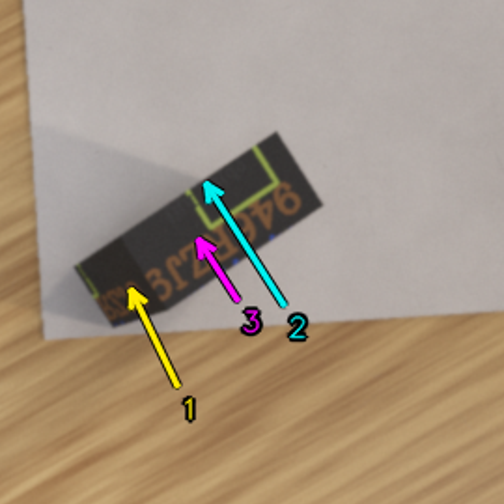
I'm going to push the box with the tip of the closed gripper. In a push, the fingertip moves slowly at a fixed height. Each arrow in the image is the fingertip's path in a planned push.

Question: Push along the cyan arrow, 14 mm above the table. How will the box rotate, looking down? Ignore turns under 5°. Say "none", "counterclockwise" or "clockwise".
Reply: counterclockwise
